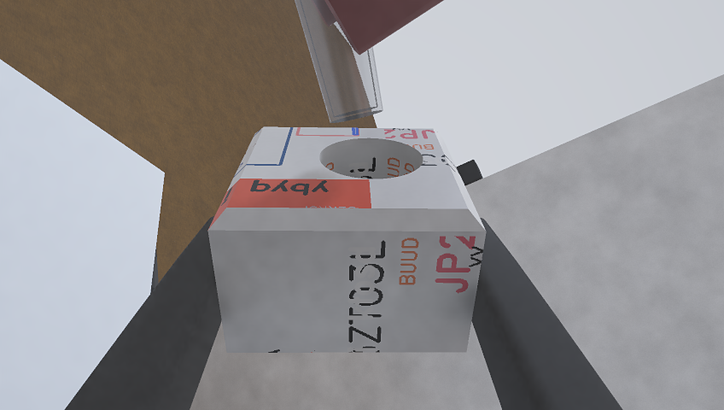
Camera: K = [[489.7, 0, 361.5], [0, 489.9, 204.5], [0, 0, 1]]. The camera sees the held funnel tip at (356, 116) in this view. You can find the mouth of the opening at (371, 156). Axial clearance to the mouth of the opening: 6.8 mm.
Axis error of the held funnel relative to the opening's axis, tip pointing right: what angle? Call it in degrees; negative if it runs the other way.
14
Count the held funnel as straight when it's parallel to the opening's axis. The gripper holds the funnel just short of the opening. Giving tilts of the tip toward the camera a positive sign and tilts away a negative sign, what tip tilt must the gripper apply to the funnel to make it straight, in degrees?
-14°
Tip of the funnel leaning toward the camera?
Yes
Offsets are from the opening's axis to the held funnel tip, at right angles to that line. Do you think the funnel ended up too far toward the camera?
No
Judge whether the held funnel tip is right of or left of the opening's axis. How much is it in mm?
2.6 mm left
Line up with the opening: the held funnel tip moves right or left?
Right
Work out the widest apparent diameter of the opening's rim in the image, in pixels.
104
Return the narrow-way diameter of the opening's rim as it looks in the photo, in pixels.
40
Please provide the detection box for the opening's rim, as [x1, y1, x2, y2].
[319, 138, 423, 178]
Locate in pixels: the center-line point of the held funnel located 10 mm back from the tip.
(343, 55)
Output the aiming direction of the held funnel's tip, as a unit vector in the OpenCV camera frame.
[0.22, 0.94, 0.25]
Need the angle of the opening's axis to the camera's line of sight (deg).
67
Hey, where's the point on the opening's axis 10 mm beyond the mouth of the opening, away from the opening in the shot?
(372, 99)
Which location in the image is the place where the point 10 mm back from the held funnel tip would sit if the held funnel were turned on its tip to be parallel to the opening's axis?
(357, 55)
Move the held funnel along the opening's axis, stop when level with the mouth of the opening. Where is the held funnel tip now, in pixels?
(356, 153)
